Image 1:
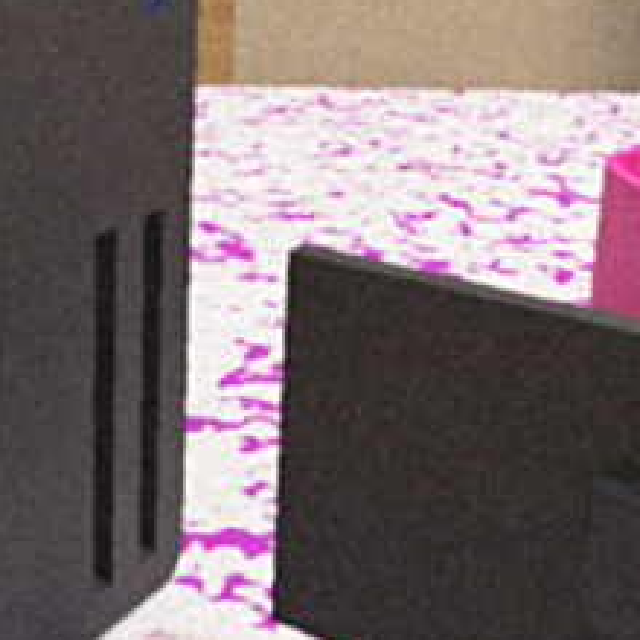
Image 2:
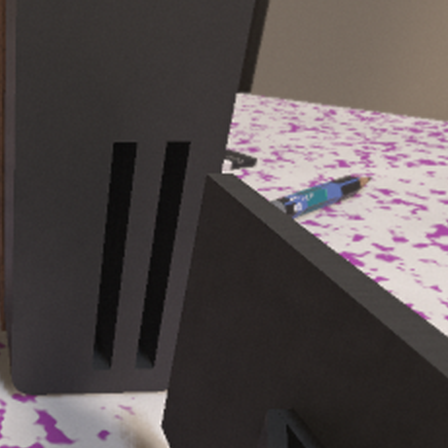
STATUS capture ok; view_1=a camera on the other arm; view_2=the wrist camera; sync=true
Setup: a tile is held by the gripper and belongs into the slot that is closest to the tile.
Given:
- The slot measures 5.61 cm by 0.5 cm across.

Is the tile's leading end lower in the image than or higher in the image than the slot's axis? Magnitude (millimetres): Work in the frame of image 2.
higher, 0.1 mm
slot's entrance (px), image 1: (150, 392)
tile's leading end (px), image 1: (285, 436)
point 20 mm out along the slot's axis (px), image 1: (264, 430)
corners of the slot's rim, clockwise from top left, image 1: (143, 216), (163, 208), (156, 552), (137, 566)
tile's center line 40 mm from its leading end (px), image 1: (571, 531)
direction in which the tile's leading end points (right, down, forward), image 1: [-0.81, -0.15, 0.56]
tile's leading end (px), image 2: (192, 315)
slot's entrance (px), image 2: (159, 267)
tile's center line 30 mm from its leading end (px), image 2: (252, 407)
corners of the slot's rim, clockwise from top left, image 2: (166, 141), (191, 140), (153, 368), (134, 369)
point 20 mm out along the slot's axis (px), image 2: (186, 307)
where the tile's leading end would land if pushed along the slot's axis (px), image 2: (160, 266)
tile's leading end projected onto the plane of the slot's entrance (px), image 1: (150, 391)

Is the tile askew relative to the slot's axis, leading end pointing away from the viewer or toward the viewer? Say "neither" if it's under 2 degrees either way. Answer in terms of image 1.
neither

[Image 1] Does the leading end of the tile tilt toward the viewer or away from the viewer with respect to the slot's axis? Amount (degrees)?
0 degrees
